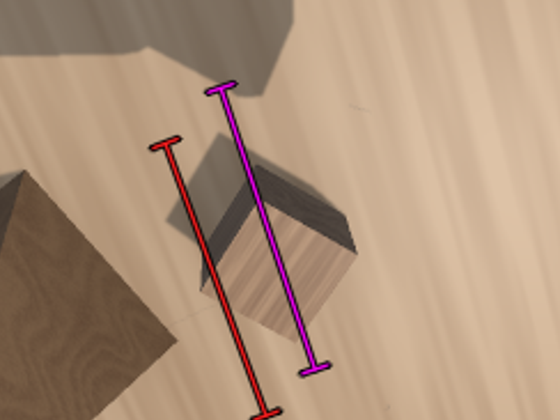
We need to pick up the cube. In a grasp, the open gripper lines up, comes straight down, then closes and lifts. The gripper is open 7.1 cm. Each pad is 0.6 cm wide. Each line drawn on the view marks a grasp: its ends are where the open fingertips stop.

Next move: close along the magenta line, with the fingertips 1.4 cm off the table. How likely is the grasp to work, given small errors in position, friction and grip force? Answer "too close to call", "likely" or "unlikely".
likely
